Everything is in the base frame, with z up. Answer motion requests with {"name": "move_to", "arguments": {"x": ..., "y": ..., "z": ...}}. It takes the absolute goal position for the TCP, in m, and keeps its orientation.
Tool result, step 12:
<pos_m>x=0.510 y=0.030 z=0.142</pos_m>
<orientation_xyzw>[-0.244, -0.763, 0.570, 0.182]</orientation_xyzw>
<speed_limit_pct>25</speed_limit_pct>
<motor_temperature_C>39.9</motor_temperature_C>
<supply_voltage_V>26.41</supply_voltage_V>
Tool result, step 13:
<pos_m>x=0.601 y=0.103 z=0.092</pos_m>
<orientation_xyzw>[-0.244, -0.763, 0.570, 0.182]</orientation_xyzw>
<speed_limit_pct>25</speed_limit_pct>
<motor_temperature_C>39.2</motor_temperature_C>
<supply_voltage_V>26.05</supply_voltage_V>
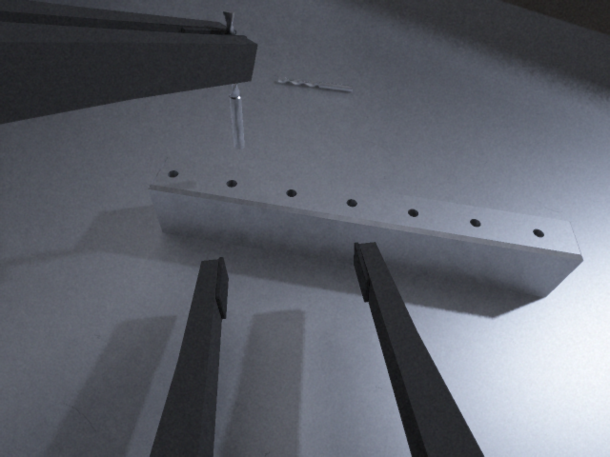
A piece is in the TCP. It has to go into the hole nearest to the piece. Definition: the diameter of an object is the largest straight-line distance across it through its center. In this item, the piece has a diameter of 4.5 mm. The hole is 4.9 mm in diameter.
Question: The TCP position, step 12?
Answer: x=0.510 y=0.030 z=0.142
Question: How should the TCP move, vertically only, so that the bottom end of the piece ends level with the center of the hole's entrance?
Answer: {"name": "move_to", "arguments": {"x": 0.601, "y": 0.103, "z": 0.074}}
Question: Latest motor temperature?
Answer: 39.2 C
